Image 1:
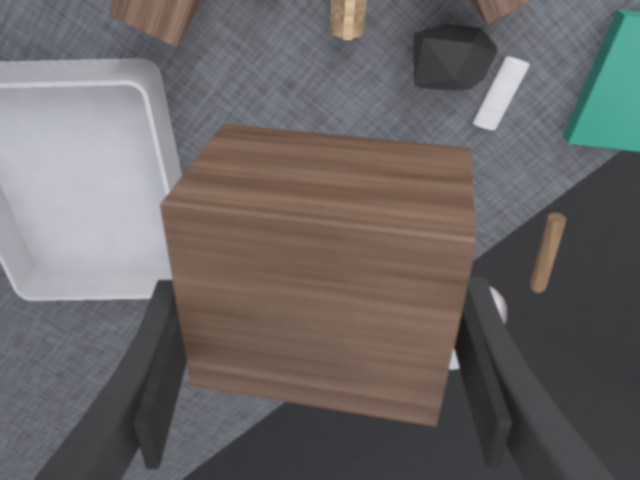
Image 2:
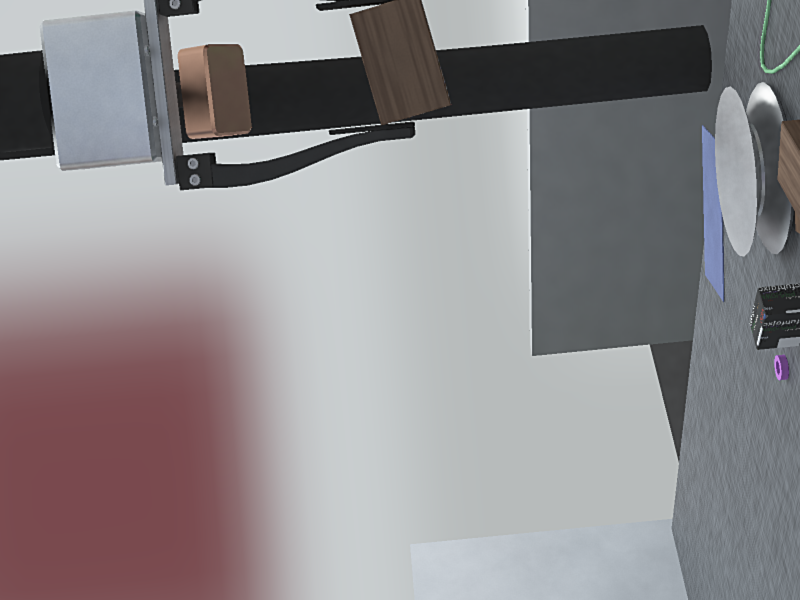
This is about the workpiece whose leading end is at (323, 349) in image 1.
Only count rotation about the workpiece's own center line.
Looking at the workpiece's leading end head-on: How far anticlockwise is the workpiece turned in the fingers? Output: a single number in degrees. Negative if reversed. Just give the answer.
11
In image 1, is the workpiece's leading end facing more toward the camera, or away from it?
away
